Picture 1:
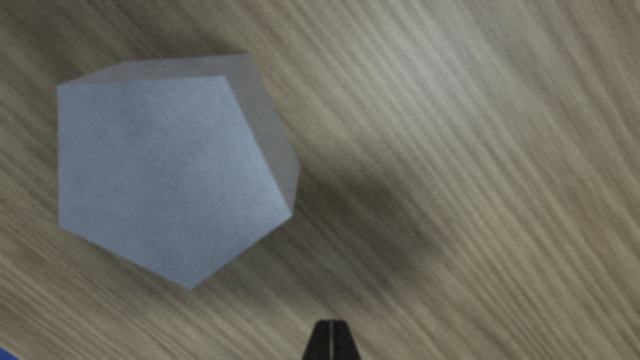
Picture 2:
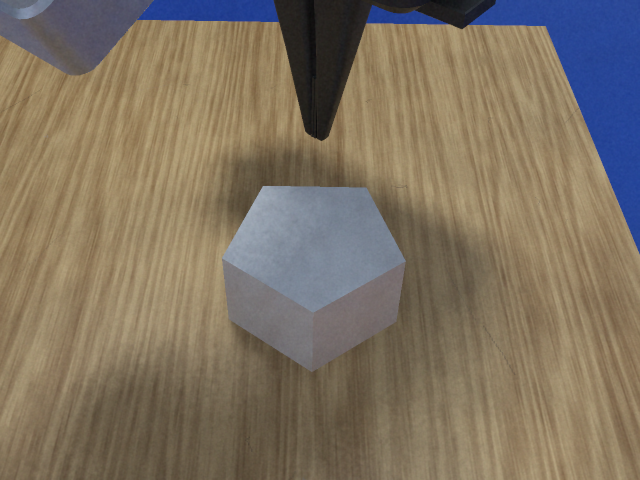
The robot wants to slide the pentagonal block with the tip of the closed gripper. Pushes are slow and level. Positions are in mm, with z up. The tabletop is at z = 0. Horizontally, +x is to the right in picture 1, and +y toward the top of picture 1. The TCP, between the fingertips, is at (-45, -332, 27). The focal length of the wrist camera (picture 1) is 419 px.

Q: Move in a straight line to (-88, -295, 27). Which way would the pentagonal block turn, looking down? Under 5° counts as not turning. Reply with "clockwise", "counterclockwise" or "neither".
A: clockwise
